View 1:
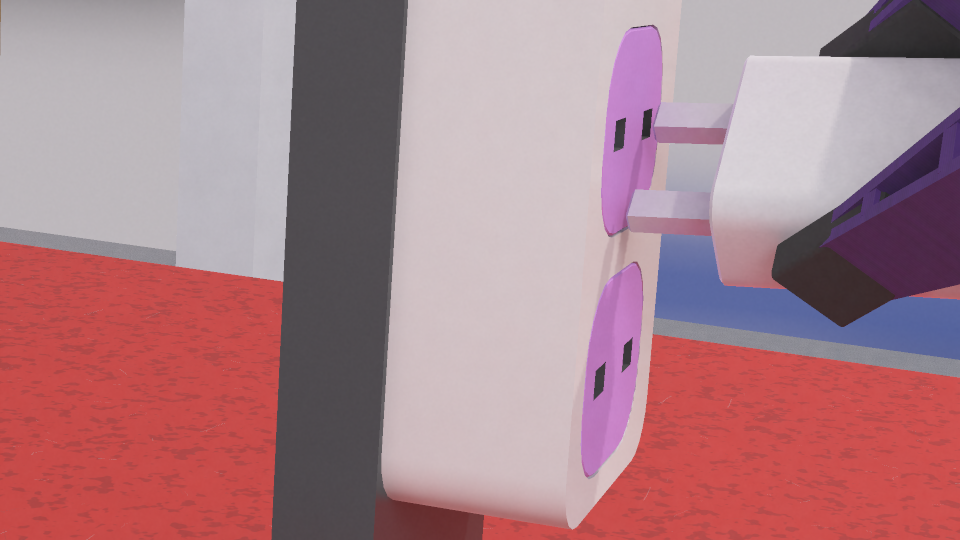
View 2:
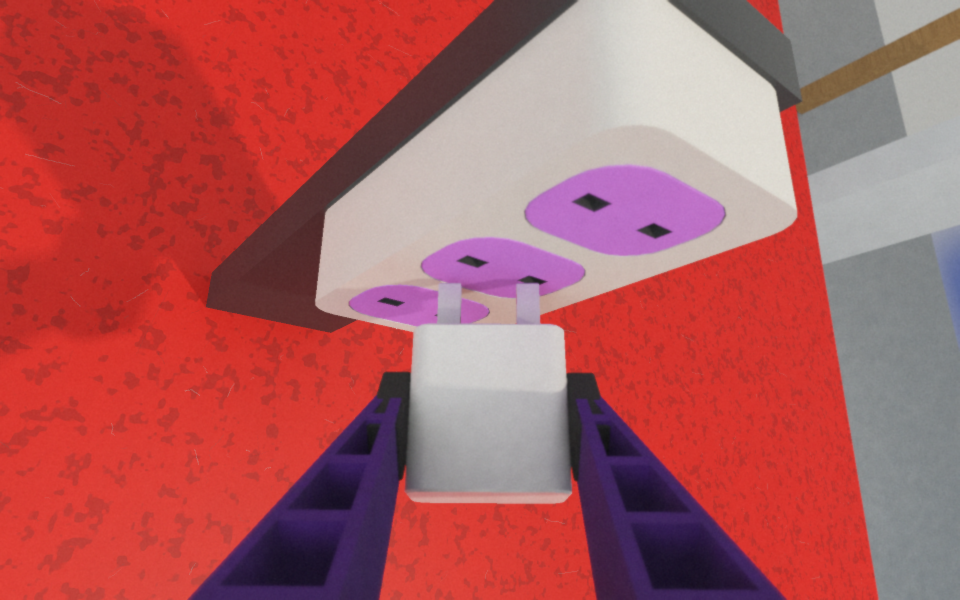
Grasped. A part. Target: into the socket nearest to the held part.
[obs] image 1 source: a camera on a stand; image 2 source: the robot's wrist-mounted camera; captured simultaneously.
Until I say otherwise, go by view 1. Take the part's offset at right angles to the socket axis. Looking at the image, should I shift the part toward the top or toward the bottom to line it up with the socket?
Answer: Shift it toward the top of the image.
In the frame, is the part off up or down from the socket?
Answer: down
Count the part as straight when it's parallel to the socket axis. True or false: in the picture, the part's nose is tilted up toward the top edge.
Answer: False
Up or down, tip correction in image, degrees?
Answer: Up 4°
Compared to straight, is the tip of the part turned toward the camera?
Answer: No
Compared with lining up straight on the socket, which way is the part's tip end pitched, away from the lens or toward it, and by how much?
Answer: Away from the lens, 3°
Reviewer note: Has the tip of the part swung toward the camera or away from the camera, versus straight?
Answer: The tip has swung 3° away from the camera.
